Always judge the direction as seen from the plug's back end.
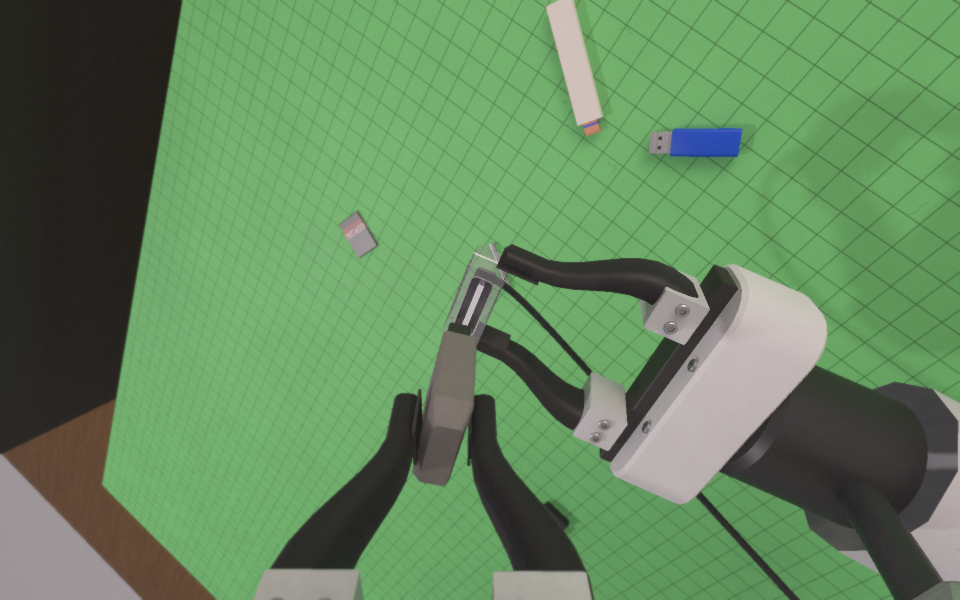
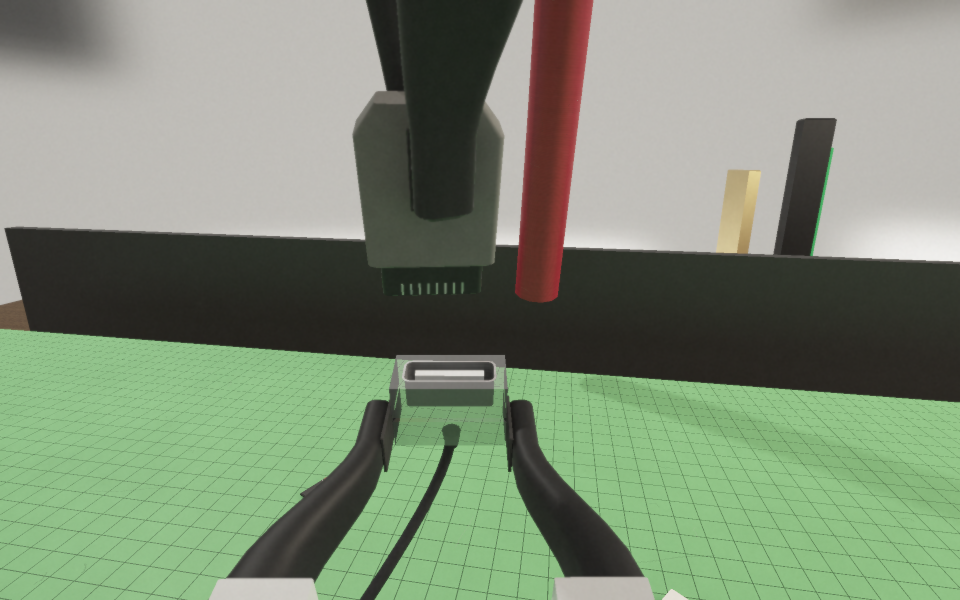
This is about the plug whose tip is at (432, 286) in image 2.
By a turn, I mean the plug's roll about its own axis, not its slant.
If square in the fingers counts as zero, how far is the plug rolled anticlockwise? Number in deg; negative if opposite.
-13.2
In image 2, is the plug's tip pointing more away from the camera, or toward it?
away
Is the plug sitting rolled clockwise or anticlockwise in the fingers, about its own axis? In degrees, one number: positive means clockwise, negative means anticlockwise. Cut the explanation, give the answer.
13.2
